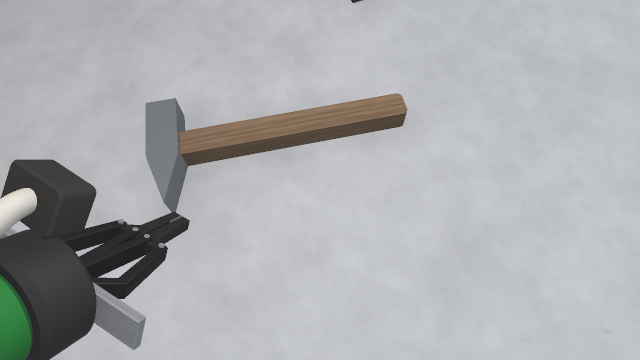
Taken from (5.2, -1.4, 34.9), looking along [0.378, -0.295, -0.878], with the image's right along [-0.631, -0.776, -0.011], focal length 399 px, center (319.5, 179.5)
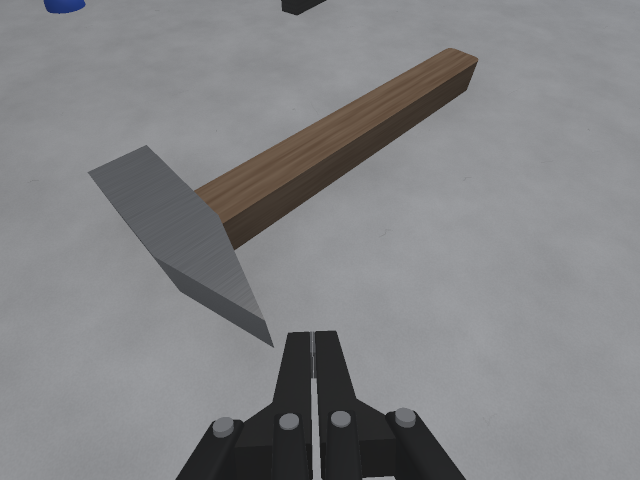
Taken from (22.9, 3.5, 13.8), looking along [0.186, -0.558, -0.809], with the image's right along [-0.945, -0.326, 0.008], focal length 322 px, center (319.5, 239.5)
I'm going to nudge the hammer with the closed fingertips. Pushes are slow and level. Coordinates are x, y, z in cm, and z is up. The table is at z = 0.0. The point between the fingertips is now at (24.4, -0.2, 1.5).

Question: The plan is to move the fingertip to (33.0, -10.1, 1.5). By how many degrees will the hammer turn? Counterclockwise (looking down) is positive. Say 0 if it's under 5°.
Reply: 31

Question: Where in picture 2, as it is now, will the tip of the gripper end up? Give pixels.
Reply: (233, 142)

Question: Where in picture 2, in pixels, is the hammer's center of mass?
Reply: (204, 215)

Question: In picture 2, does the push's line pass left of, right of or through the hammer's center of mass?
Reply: Right of it
